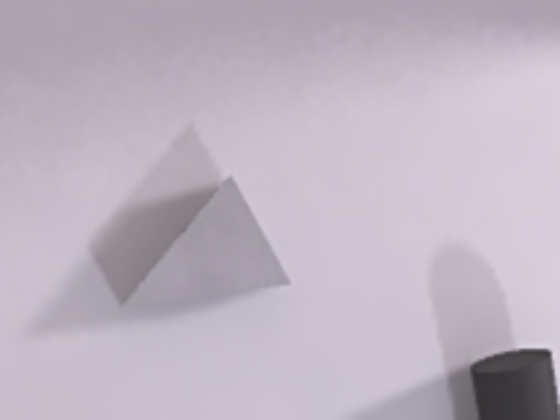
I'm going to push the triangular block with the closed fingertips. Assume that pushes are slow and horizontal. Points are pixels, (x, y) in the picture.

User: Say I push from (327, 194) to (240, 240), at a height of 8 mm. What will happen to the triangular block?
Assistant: It slides along with almost no turn.
